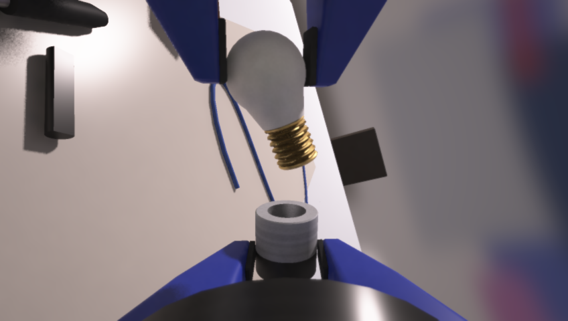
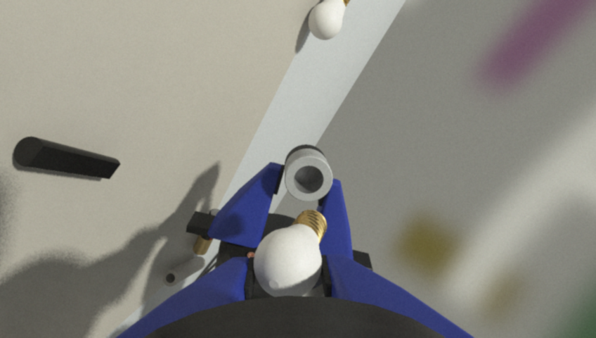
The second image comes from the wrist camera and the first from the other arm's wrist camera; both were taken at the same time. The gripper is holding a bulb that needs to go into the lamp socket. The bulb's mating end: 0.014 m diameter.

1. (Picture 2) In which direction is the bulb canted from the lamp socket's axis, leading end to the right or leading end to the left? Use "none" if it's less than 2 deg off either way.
Right
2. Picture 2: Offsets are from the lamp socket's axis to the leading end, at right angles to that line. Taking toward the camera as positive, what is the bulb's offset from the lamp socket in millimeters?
-11.9 mm
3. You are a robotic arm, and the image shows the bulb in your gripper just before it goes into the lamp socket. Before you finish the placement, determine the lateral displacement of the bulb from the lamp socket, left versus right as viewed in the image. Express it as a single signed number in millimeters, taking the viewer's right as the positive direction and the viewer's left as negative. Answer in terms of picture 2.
-2.1 mm
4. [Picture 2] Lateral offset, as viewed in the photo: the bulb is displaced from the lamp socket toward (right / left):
Left
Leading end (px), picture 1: (298, 161)
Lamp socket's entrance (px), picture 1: (286, 210)
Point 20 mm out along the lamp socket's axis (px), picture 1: (287, 159)
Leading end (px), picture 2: (312, 222)
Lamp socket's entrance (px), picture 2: (308, 179)
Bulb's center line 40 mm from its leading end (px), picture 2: (275, 282)
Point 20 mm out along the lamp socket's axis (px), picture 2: (312, 196)
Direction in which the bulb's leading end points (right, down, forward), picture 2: [0.34, -0.32, 0.88]
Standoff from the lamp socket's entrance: 21.7 mm
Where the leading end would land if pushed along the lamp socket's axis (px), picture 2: (308, 201)
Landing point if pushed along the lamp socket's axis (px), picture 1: (296, 222)
